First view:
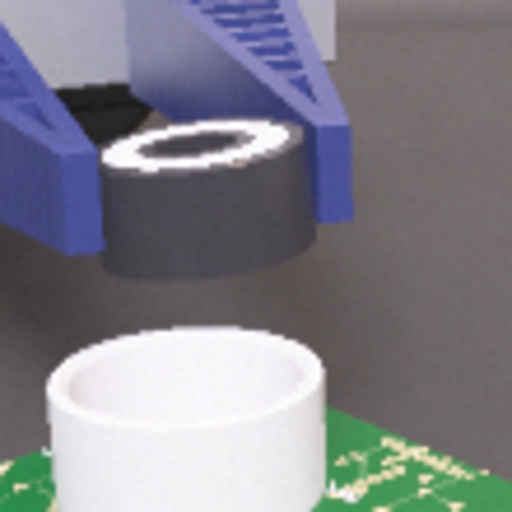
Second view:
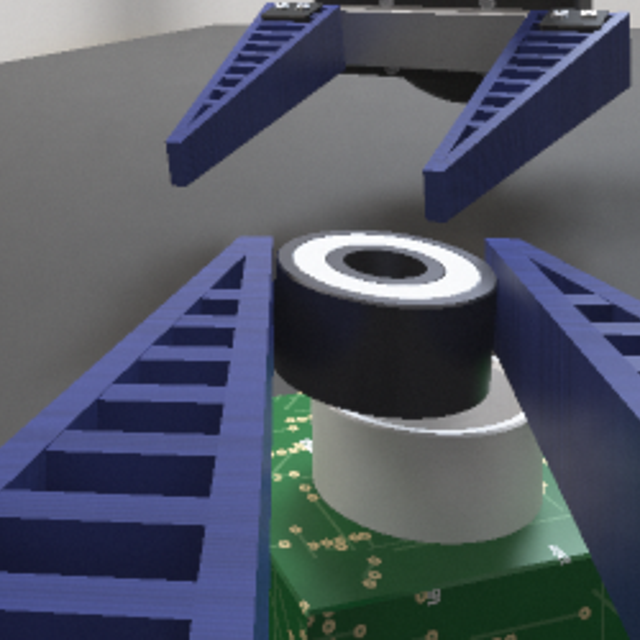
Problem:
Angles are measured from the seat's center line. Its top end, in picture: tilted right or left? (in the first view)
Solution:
left
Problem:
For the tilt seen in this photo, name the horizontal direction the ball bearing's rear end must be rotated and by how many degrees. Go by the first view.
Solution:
Right, 4°
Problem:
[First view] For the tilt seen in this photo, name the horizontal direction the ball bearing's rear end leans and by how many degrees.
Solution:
Left, 4°
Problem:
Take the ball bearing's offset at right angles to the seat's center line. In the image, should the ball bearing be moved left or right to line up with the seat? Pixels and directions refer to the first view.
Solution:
Left
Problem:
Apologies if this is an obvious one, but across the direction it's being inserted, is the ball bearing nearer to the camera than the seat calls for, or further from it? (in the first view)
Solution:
further
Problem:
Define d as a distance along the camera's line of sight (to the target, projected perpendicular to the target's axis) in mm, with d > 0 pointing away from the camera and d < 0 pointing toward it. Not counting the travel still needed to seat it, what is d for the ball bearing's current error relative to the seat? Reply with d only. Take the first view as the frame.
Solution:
18.9
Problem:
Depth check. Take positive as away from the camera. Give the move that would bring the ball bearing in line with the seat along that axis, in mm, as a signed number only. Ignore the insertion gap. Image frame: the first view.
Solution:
-18.9
